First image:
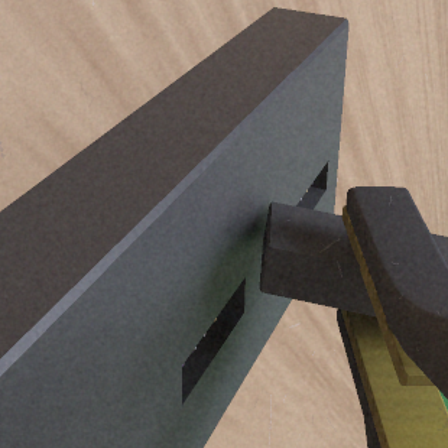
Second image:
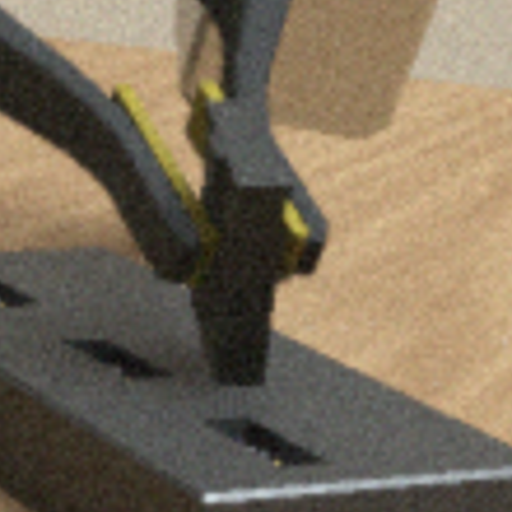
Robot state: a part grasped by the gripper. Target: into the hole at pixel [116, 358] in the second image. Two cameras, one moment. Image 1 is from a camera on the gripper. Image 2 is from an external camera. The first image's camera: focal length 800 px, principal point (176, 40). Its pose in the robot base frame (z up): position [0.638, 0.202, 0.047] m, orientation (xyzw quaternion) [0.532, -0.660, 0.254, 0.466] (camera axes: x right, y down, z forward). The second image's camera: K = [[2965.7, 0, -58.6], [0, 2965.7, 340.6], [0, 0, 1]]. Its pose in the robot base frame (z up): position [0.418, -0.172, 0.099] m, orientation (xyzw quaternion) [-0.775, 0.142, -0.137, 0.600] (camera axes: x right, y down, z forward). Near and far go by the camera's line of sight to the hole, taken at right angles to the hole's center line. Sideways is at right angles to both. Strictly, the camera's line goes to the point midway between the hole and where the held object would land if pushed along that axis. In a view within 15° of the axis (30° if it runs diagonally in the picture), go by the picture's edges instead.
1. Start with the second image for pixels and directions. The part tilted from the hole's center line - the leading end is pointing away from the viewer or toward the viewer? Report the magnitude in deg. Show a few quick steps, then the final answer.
If it were straight, the part would be seen about 76° from end-on
It's seen about 57° from end-on
Its back end leans 76 - 57 = 19° toward the viewer, so its leading end points away from the viewer
Answer: 19 deg away
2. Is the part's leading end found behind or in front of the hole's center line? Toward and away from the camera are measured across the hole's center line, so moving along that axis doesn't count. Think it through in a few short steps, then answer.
The second image: leading end at (226, 343), hole at (116, 358)
The first image: leading end at (264, 242), hole at (215, 336)
Let g be the gap along the axis, d the offset away from the second image's camera, and s the offset to the right in the second image
s ≈ 12.5 mm
In the second image it looks 2.5 mm out along the axis: 0.97 g + 0.25 d = 2.5
In the first image it looks 2.5 mm out along the axis: 0.95 g - 0.3 d - 0.08 s = 2.5
Solving: g = 3.1 mm, d = -1.9 mm
Answer: in front
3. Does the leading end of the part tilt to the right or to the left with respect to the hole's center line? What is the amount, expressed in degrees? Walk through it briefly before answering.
Leading end at (226, 343)
20 mm back along its center line: (242, 194)
If it were straight, that would be at (237, 173)
The difference has a component of 5.7 px to the right
At about 8.9 px/mm, that's 5.7 / 8.9 = 0.6 mm
Its back end leans asin(0.6 / 20) = 2° that way, so its leading end points to the left
Answer: 2 deg left
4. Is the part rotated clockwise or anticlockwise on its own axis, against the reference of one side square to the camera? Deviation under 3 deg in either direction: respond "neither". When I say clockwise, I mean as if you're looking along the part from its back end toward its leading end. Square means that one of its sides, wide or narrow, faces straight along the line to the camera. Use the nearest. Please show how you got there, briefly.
Across its leading end, its midline runs from (202, 344) to (249, 343)
Square to the camera, that would run from (202, 340) to (249, 346)
So it's rolled about 14° anticlockwise
Answer: anticlockwise
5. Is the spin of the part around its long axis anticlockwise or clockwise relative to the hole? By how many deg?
16 deg clockwise
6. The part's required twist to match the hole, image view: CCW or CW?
CCW
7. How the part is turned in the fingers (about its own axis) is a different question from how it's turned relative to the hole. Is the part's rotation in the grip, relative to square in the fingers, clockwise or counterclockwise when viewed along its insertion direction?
Clockwise
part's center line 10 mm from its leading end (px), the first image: (344, 259)
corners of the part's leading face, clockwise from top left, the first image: (269, 201), (267, 246), (258, 291), (262, 239)
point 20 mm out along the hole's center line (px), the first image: (375, 393)
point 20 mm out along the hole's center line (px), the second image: (126, 190)
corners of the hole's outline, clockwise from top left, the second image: (61, 341), (105, 338), (174, 376), (128, 379)
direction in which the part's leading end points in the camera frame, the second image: [-0.04, 0.84, 0.55]
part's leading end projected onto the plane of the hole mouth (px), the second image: (224, 369)
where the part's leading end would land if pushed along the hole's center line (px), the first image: (242, 236)
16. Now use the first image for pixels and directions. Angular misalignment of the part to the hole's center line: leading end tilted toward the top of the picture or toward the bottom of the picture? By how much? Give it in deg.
6 deg down
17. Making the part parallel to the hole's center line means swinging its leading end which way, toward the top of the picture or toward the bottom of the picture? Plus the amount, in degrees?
6 deg up
